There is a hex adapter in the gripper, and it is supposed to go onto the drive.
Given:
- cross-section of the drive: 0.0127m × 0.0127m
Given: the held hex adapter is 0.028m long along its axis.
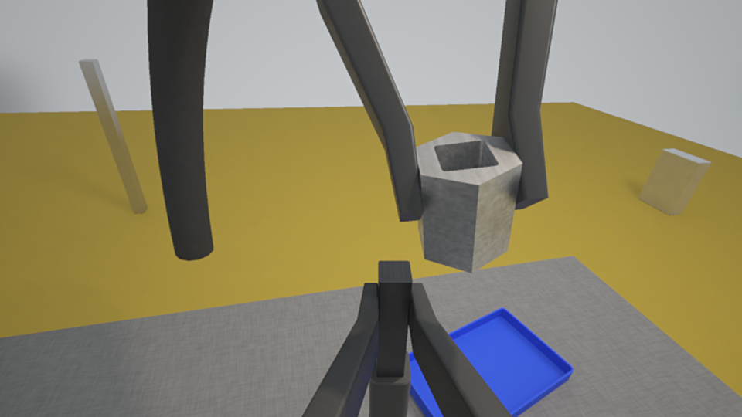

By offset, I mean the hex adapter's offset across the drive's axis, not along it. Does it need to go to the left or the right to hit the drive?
left
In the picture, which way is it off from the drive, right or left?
right
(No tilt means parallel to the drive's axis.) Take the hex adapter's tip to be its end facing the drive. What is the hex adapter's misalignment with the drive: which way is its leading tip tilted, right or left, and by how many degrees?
Right, 5.9 degrees
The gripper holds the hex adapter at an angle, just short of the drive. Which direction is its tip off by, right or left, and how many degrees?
Right, 5.9 degrees
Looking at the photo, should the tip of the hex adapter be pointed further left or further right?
It should be pointed further left.
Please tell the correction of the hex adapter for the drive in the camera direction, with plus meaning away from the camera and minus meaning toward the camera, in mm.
+16 mm
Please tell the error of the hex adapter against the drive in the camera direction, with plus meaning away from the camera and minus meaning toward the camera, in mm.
-16 mm
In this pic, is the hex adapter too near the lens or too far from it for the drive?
Too near
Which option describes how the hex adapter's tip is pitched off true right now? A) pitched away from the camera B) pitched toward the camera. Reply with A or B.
A
